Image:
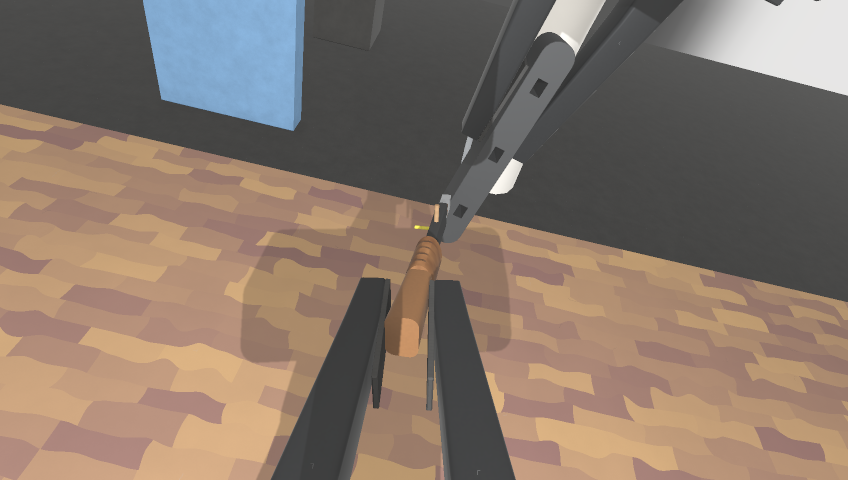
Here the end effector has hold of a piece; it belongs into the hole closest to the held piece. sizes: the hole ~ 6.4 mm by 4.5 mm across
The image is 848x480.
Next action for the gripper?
Tilt the piece's back end 7° right and 6° farther from the camera, pivoting on its leading end. Twist it 25° clockwise, as seen from its back end. Shift the piece 6.1 mm right and 6.4 mm farther from the camera. Then slide it straight in.

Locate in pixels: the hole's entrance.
x=460, y=211

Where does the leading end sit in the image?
x=446, y=200

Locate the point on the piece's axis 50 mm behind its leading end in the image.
x=428, y=256

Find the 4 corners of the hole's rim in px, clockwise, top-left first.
x=459, y=203, x=468, y=207, x=461, y=218, x=452, y=214

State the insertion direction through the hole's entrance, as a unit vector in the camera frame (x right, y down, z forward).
[0.05, -0.56, 0.83]

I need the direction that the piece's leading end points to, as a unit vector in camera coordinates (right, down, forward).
[0.18, -0.46, 0.87]

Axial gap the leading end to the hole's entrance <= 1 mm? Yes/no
Yes

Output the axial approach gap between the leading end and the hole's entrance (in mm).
0.7 mm

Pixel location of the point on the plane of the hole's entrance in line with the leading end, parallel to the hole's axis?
x=446, y=199

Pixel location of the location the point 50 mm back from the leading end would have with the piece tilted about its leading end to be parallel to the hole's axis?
x=446, y=269

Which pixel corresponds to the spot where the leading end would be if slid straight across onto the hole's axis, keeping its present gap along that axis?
x=460, y=212
